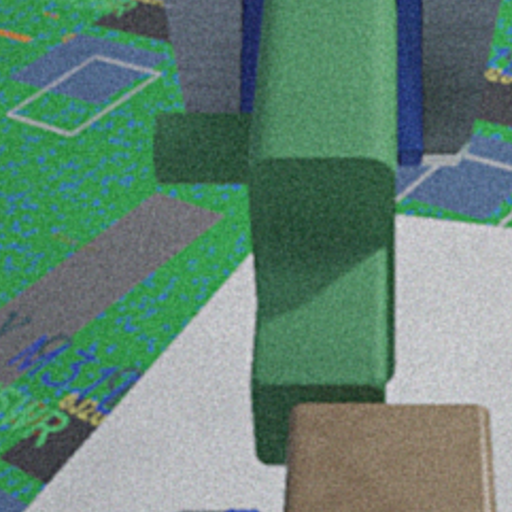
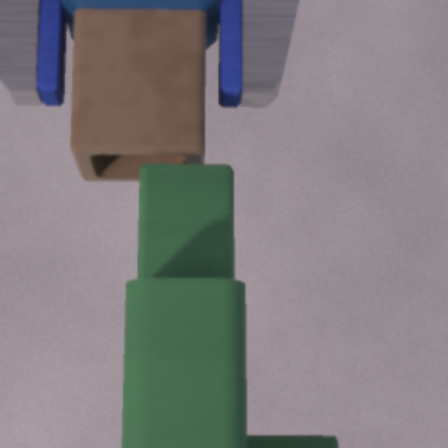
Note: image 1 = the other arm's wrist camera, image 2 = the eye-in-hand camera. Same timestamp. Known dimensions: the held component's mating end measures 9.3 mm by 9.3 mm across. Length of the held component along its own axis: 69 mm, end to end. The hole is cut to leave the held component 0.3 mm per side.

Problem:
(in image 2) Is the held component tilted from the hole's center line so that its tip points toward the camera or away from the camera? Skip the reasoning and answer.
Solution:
Away
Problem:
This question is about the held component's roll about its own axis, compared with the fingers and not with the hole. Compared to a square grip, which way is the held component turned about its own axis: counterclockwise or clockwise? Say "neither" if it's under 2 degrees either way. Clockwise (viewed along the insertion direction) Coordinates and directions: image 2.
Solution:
neither
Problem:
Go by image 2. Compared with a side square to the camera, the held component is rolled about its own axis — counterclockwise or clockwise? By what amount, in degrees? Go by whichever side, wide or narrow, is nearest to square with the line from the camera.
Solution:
0 degrees
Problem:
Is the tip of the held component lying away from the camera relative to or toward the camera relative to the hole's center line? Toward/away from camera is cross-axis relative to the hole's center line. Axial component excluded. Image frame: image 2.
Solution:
Toward
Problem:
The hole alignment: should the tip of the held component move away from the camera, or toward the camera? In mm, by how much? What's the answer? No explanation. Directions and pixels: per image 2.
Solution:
Away, 2.4 mm
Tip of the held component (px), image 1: [319, 426]
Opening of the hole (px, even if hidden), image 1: [389, 469]
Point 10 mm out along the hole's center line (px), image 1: [389, 367]
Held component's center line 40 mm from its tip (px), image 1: [334, 59]
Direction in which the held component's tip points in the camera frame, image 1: [0.00, 0.64, -0.77]
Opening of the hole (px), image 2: [139, 167]
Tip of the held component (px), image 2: [186, 179]
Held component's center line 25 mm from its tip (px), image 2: [184, 429]
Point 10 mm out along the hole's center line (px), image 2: [138, 262]
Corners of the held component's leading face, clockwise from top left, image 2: [141, 163], [231, 164], [228, 193], [144, 193]
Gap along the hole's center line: 1.8 mm
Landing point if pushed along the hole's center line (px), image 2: [186, 161]
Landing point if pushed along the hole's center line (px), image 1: [318, 446]
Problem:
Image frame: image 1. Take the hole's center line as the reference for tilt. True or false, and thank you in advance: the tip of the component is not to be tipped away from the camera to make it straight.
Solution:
True
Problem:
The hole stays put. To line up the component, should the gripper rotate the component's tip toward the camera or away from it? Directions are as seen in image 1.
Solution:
Rotate the tip 6° toward the camera.
